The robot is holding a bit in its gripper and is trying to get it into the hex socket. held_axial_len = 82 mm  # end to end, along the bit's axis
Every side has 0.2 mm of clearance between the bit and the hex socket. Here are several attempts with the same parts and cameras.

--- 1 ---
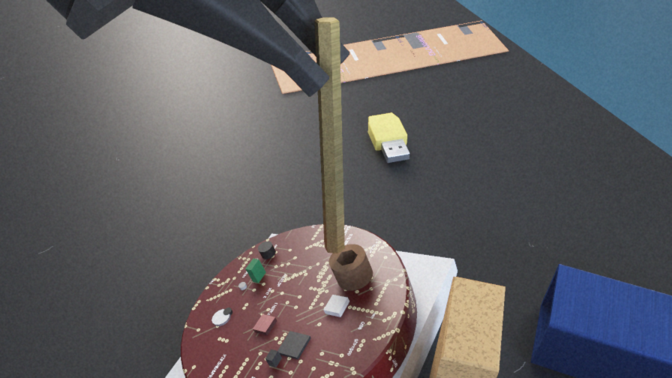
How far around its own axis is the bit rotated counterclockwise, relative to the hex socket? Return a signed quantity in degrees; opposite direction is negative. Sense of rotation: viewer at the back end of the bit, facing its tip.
-13
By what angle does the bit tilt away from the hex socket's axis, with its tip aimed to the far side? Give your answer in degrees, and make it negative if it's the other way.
-5
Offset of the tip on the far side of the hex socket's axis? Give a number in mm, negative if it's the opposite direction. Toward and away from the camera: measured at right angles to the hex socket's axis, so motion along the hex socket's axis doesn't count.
3.1
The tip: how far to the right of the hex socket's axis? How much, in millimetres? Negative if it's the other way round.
-2.8
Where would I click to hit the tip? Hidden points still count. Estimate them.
[334, 248]

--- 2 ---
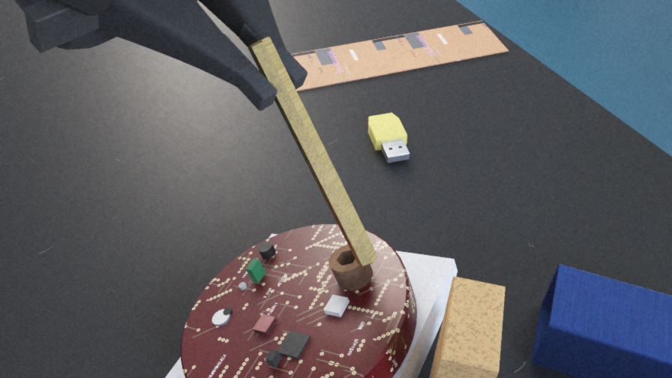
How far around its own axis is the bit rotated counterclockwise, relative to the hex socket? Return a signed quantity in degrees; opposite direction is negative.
2
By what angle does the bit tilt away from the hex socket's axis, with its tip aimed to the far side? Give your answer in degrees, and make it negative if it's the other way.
-18
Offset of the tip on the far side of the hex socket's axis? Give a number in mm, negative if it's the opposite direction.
-9.5
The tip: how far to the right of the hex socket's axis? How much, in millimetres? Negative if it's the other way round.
6.5
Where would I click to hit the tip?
[368, 260]

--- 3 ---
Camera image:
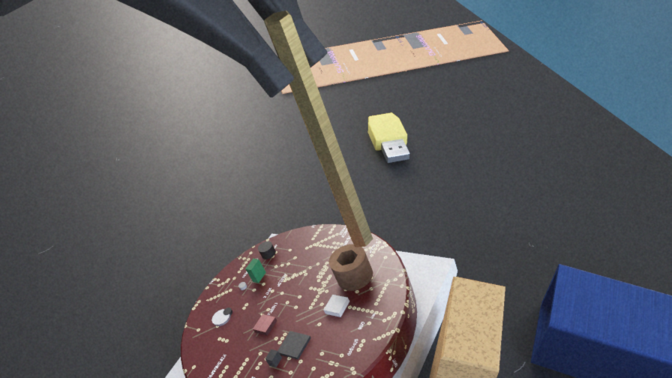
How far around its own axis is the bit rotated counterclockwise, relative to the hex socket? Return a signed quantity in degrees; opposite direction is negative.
-14
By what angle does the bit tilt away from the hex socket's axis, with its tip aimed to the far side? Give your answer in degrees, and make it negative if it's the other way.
2
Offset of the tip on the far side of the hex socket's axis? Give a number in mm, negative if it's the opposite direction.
-10.0
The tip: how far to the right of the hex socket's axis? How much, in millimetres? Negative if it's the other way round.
7.4
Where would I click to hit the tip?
[362, 240]

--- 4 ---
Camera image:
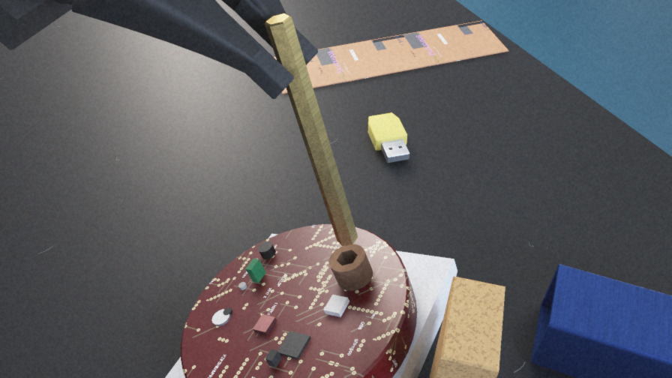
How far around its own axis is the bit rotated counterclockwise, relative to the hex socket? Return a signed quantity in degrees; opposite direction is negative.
-3
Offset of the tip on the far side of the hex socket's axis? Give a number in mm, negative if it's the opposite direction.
-2.6
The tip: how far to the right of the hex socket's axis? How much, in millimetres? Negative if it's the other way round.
2.8
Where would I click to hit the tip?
[347, 239]

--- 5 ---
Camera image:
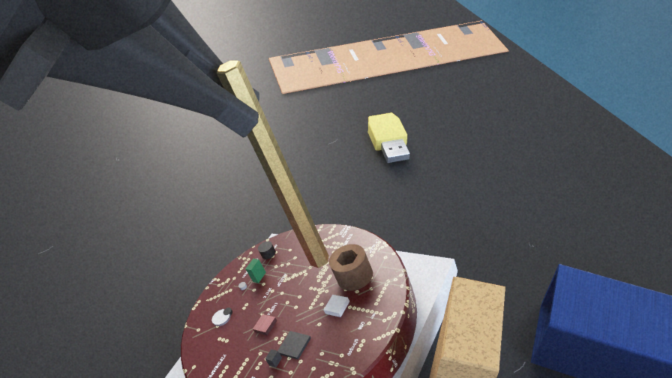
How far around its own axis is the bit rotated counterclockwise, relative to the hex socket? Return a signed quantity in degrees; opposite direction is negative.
22
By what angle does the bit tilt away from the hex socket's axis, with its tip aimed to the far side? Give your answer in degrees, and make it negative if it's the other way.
0
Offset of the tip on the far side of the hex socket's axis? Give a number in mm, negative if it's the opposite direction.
4.1
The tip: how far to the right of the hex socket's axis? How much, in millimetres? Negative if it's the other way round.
-9.5
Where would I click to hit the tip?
[320, 261]

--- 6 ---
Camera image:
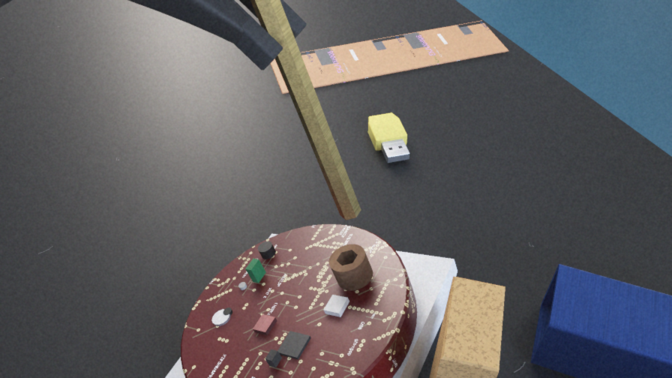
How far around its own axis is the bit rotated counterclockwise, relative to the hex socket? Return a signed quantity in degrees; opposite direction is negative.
-1
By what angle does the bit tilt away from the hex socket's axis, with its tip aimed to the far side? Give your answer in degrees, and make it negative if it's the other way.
0
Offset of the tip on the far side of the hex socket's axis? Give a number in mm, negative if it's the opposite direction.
1.5
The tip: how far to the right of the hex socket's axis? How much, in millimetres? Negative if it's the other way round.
7.4
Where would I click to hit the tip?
[351, 213]

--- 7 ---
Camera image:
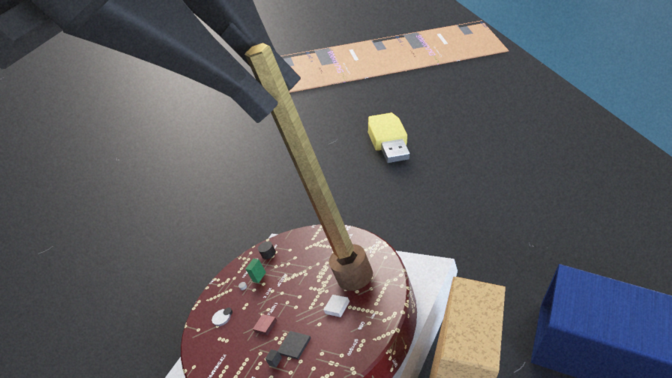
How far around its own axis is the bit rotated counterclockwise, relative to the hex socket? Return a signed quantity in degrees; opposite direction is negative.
0
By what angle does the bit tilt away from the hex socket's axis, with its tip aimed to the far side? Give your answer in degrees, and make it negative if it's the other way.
0
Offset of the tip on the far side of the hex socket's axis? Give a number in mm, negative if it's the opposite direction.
0.0
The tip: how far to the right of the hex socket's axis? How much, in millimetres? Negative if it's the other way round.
0.0
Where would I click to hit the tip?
[344, 252]
